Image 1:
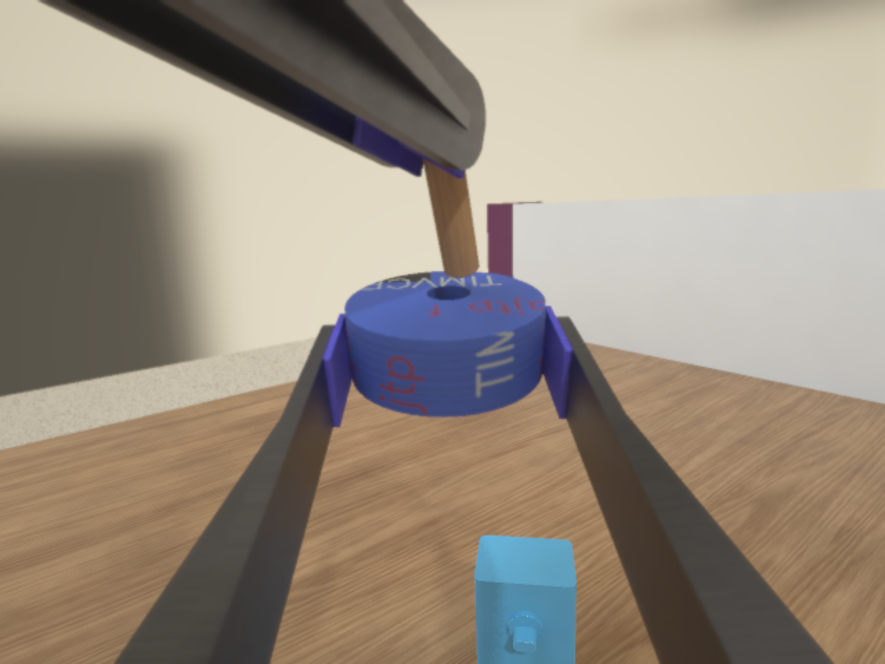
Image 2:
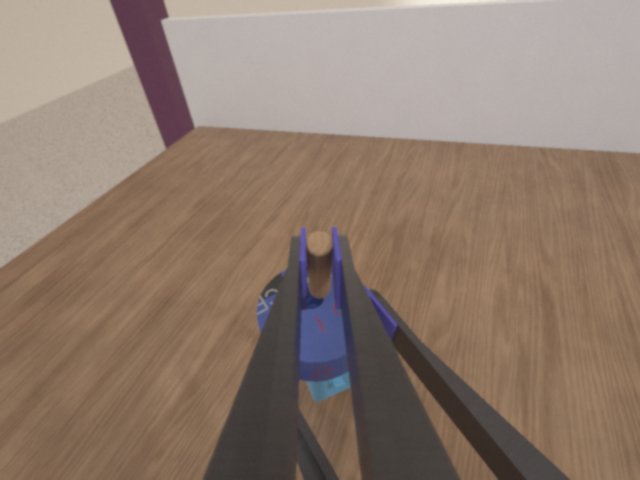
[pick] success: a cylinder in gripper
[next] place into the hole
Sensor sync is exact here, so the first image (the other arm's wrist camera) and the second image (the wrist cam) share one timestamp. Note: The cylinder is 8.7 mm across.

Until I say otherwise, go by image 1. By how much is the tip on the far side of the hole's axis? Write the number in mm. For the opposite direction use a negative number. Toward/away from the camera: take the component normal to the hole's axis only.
-2
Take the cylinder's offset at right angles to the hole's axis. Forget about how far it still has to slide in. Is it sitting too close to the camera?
Yes
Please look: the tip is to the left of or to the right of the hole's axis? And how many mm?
3 mm right
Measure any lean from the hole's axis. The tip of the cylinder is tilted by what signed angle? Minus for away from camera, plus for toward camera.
-14°
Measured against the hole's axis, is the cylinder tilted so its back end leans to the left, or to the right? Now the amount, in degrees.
8 degrees left
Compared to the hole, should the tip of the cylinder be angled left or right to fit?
Left.
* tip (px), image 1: (461, 269)
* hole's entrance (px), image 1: (448, 292)
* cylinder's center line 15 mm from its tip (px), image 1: (452, 212)
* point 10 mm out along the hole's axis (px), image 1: (447, 253)
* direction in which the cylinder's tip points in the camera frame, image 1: [0.17, 0.79, 0.59]
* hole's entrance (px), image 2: (310, 297)
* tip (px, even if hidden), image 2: (319, 288)
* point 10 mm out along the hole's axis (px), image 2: (310, 283)
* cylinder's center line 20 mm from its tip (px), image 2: (319, 269)
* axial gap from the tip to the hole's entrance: 6 mm
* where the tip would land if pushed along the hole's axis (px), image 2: (319, 297)
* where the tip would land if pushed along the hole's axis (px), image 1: (462, 294)
